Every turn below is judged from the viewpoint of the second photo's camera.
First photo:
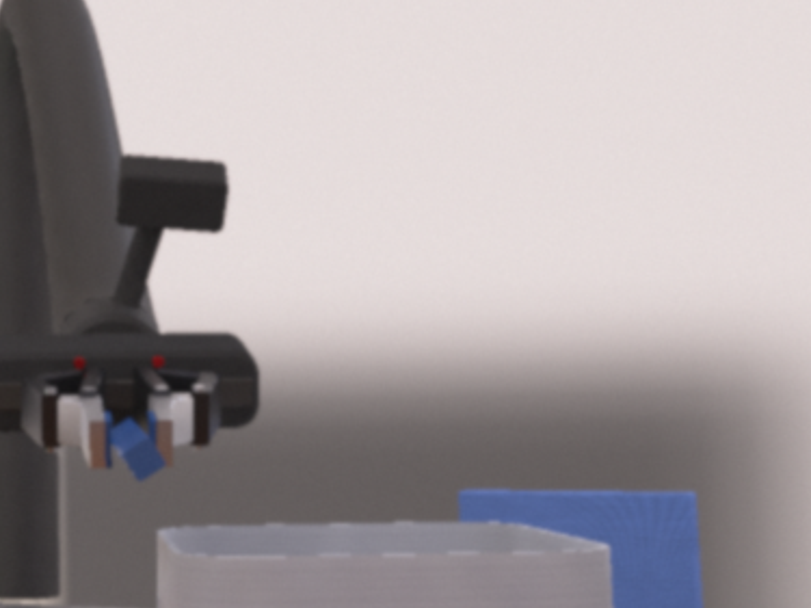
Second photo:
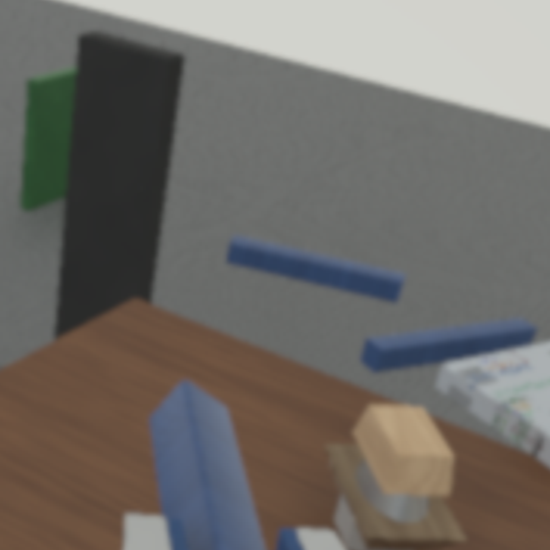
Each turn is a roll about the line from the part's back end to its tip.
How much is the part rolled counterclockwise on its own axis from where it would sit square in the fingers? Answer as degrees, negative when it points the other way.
-32
